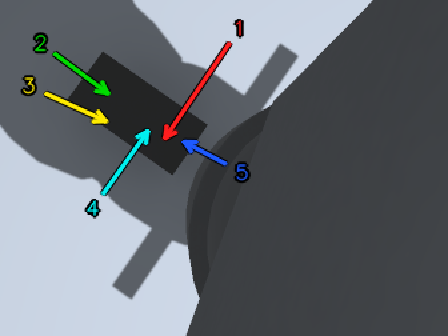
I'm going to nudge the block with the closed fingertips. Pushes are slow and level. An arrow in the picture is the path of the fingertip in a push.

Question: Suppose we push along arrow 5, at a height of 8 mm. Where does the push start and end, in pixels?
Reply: From (225, 163) to (184, 141)

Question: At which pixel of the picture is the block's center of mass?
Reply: (140, 116)

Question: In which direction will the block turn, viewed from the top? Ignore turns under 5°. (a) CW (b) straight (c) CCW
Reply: b
